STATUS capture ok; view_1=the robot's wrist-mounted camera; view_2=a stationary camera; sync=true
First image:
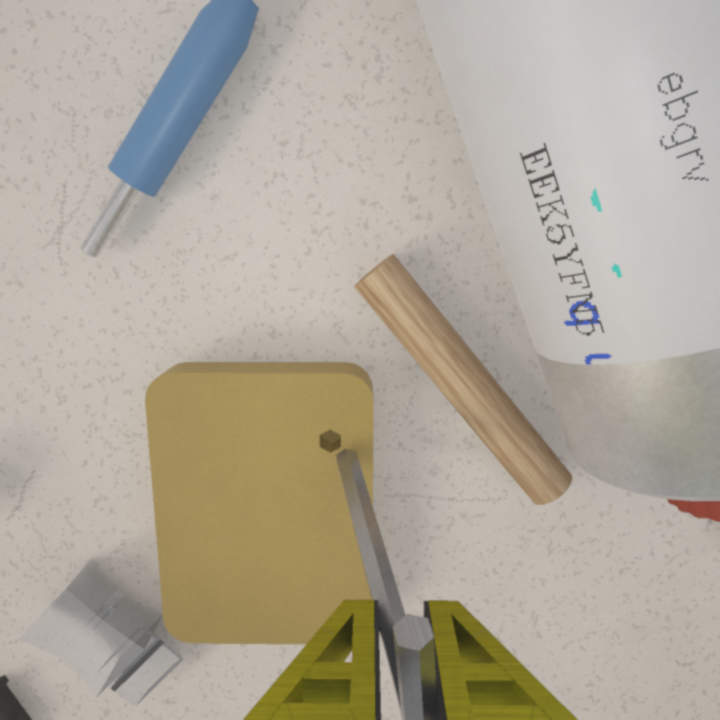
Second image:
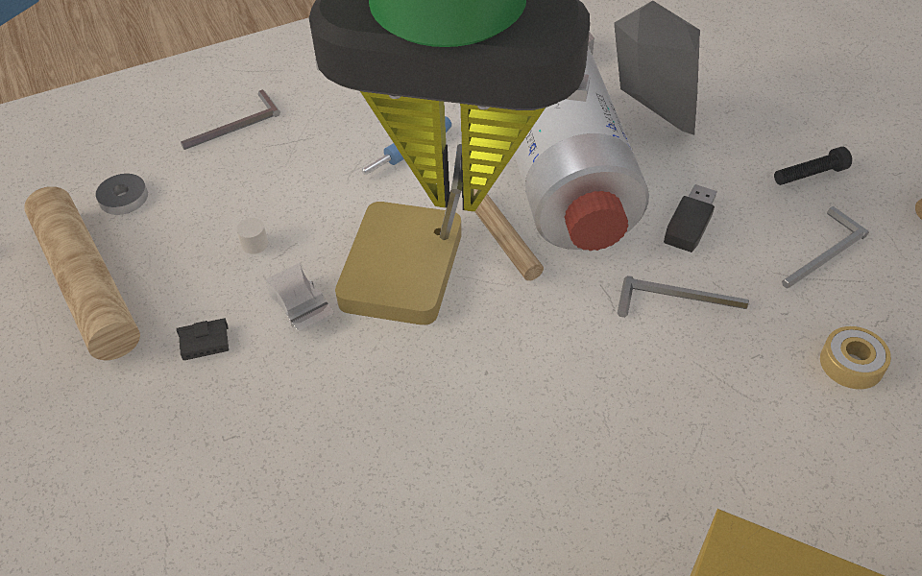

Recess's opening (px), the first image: [330, 441]
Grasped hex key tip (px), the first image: [346, 456]
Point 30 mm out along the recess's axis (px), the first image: [318, 504]
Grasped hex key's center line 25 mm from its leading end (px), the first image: [371, 545]
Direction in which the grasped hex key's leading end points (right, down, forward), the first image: [-0.20, -0.51, 0.84]
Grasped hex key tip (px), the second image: [444, 235]
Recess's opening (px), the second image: [438, 231]
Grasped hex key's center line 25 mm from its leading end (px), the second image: [449, 215]
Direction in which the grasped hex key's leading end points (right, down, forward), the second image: [-0.12, 0.33, 0.93]
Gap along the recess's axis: 0.9 mm
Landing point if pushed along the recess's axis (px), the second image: [444, 237]
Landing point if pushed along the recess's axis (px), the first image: [346, 455]
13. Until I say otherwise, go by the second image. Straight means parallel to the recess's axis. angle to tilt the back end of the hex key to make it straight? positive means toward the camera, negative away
-21°
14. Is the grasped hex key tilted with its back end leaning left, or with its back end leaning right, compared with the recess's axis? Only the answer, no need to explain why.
Right
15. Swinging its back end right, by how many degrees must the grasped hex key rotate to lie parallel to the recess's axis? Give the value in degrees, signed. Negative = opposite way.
-7
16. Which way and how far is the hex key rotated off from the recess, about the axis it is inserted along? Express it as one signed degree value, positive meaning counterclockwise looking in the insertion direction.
+7°
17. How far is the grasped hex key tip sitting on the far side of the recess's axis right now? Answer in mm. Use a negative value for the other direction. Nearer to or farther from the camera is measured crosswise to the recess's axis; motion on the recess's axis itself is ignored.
-4.0
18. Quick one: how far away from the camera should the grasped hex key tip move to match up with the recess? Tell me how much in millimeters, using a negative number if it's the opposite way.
4.0
